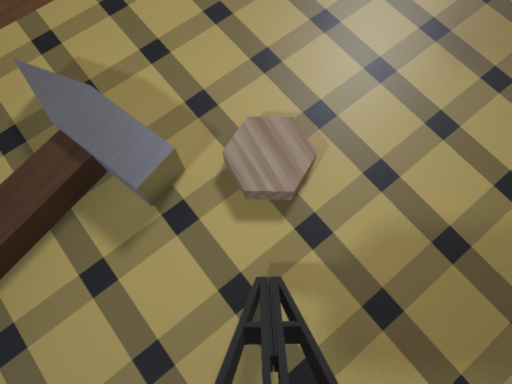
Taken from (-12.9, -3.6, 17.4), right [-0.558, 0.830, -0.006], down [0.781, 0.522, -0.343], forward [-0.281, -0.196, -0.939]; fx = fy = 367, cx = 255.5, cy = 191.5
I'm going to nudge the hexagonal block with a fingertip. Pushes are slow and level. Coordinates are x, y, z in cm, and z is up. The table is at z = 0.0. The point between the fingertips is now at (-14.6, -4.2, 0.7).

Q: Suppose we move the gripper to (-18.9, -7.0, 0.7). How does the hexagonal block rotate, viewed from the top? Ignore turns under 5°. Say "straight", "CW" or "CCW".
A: straight
